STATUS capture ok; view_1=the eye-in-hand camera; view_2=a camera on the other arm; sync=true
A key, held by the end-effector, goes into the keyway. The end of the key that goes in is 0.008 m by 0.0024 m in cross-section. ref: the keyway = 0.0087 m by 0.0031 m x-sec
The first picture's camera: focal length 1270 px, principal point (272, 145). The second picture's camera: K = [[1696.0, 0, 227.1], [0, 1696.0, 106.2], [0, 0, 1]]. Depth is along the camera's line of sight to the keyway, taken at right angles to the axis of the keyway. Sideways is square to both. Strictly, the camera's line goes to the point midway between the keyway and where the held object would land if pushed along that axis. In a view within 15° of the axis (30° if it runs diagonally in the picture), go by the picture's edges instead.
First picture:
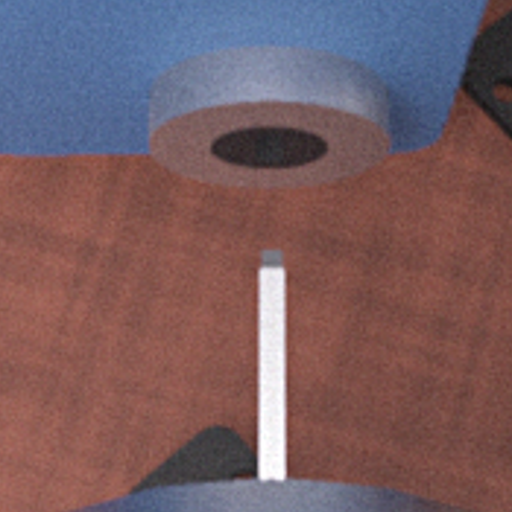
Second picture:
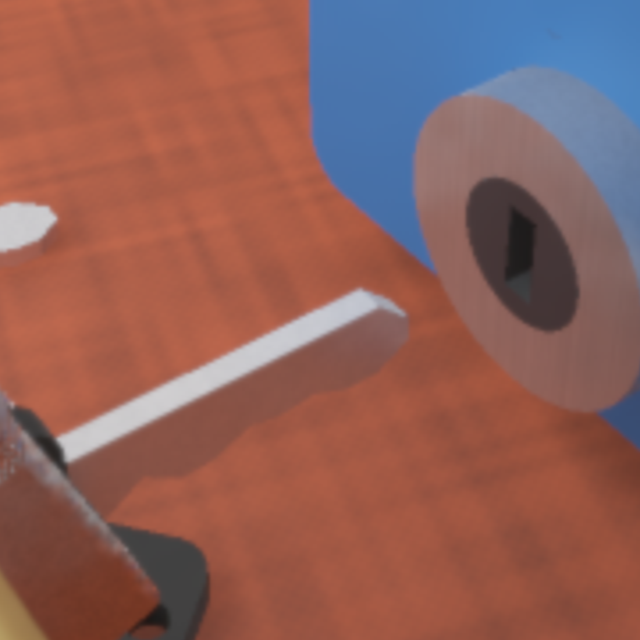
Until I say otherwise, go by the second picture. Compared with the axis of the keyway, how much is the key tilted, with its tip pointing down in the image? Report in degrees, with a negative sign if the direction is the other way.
0
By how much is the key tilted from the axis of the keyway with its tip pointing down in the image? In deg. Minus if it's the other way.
0
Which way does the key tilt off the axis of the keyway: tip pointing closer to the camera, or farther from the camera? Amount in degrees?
0°
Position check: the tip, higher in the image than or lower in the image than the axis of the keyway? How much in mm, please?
Lower, 0.2 mm
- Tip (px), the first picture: (272, 253)
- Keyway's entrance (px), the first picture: (269, 148)
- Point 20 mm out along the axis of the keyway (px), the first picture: (270, 313)
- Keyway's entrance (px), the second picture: (520, 254)
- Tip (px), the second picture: (398, 319)
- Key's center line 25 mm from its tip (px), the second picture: (130, 456)
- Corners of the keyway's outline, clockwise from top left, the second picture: (511, 204), (536, 224), (529, 303), (504, 283)
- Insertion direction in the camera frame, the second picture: [0.83, -0.35, 0.42]
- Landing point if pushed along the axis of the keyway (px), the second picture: (522, 256)
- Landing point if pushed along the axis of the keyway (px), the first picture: (271, 148)
